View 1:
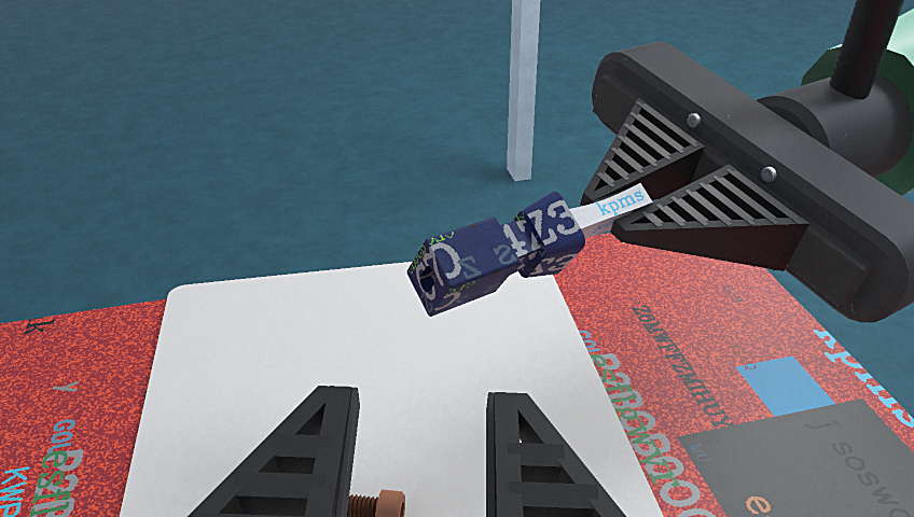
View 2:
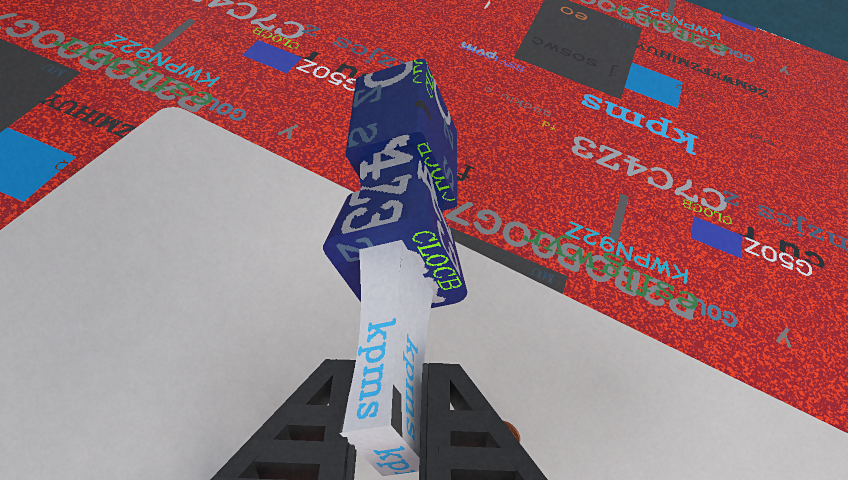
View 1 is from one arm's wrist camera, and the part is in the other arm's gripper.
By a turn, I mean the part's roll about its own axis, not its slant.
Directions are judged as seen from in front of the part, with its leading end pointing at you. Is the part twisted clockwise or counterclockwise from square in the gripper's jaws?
clockwise
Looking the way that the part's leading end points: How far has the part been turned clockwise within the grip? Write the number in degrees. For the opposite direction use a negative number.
-22
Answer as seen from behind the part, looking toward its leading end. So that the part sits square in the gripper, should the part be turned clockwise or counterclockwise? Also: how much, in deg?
22° clockwise
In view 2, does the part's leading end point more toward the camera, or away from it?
away
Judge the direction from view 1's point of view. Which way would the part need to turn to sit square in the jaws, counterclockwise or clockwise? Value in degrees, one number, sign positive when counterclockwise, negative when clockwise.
22
